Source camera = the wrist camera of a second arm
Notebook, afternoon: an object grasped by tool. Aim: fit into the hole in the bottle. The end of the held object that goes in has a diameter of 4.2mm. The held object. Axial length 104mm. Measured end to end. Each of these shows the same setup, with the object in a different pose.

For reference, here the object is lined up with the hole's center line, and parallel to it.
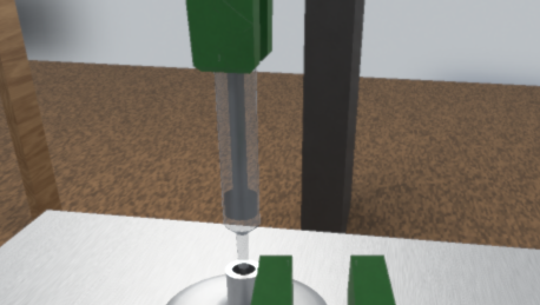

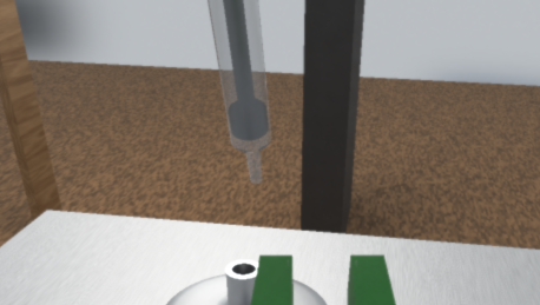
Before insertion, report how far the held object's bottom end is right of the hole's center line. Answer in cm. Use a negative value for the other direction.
0.48
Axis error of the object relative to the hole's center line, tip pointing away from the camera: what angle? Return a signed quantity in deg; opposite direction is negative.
21
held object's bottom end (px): (256, 180)
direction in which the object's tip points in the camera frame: [0.03, 0.59, 0.80]

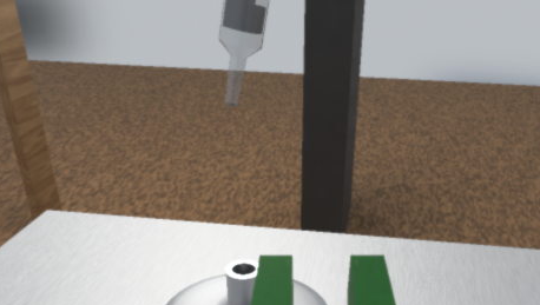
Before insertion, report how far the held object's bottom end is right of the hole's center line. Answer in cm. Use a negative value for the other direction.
-0.14
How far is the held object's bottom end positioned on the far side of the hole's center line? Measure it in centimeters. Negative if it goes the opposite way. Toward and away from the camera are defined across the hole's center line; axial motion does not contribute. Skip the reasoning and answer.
-0.39
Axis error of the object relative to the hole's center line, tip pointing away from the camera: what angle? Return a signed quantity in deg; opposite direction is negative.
-2
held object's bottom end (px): (231, 104)
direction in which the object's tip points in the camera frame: [-0.21, 0.86, 0.46]

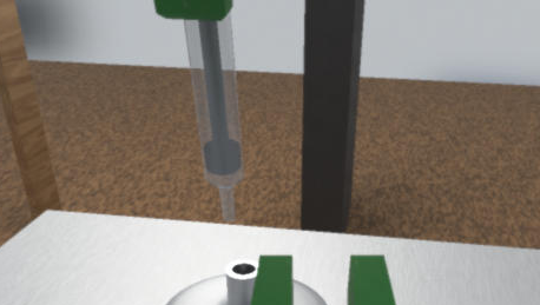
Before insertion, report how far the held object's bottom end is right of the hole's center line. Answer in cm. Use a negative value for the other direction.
-0.37
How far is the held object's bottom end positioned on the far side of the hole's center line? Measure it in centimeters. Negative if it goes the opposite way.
0.11
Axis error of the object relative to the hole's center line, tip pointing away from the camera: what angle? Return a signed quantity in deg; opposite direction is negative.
11
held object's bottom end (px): (229, 218)
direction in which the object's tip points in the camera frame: [0.00, 0.73, 0.68]

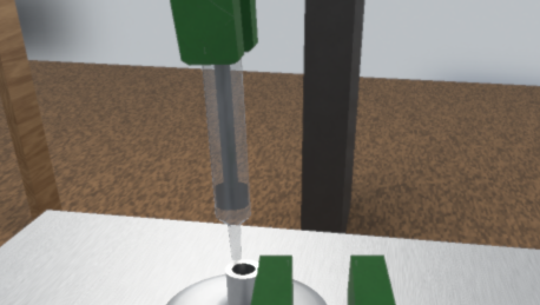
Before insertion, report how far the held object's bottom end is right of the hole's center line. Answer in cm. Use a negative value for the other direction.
-0.21
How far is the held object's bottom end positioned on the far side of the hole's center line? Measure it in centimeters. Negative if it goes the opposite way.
0.47
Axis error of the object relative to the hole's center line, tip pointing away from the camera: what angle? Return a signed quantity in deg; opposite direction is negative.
-5
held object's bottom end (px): (236, 258)
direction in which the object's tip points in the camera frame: [0.01, 0.89, 0.46]

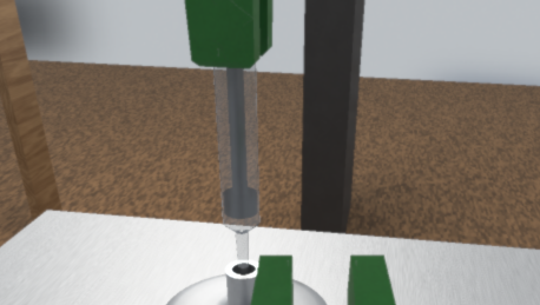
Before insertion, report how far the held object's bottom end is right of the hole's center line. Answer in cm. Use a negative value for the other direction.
-0.01
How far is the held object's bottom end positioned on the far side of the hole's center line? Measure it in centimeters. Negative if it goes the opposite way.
-0.24
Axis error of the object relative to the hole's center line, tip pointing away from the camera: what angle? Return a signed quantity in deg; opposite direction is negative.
0
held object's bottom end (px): (243, 265)
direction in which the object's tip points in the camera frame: [-0.02, 0.85, 0.53]

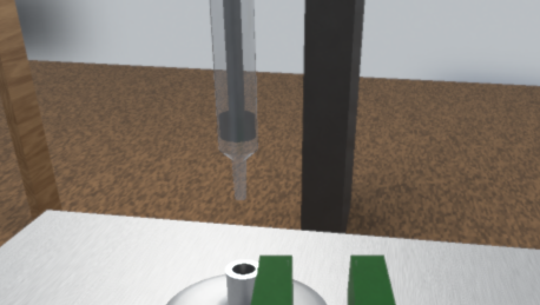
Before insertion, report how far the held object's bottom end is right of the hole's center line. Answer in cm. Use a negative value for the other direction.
0.00
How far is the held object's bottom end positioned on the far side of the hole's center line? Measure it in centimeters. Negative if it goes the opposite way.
-0.05
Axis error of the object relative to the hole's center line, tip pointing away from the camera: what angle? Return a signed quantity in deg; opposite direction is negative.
0
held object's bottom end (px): (240, 198)
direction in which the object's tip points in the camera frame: [-0.02, 0.85, 0.53]

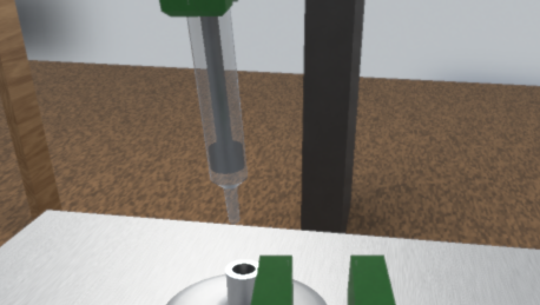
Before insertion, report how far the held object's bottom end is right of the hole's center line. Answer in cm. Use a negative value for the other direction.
-0.22
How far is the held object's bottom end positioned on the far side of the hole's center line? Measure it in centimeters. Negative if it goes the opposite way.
0.43
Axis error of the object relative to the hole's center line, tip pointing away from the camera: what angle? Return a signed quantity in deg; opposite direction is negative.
5
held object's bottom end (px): (234, 220)
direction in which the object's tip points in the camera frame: [0.03, 0.79, 0.61]
